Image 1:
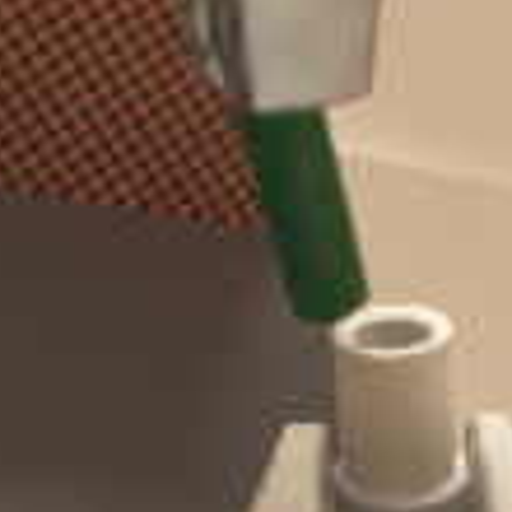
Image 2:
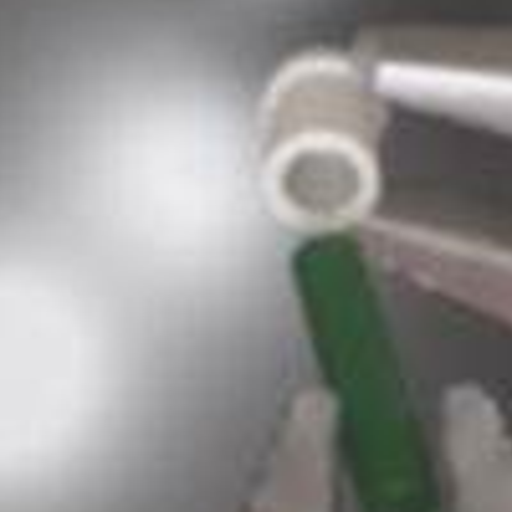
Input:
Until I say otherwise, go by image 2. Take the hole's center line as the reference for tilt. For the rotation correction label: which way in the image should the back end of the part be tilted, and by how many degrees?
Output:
Left, 13.5°
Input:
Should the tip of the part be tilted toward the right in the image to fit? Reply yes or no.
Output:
yes
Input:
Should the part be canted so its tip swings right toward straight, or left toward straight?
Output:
Right
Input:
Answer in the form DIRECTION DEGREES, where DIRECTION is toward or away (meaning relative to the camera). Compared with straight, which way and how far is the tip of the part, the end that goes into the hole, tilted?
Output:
toward 12.6
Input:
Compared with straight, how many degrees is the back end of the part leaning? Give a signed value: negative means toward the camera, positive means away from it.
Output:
+12.6°
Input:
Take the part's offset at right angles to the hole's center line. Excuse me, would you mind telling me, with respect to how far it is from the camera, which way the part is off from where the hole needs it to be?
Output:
Too far from the camera
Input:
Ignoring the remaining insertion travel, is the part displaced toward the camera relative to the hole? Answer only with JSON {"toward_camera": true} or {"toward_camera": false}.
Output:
{"toward_camera": false}
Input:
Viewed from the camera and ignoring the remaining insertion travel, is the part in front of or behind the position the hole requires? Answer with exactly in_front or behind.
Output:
behind
